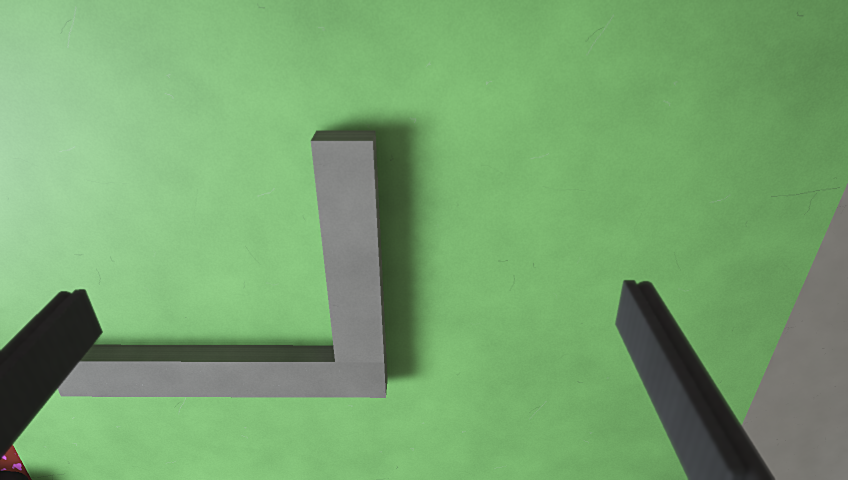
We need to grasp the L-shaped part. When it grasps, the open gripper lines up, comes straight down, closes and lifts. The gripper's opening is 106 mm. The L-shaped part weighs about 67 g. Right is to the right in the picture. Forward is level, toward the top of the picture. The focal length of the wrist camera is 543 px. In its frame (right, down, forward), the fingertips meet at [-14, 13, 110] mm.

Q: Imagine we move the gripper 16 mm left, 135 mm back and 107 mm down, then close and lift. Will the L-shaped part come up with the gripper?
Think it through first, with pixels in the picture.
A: Open fingertips: [259, 396] and [472, 393]
Their height above the table: 9 mm
Way in: a finger hits the L-shaped part at [256, 396].
Answer: No.

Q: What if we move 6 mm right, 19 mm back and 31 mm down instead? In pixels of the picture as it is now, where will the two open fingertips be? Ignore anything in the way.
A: [198, 297] and [593, 290]
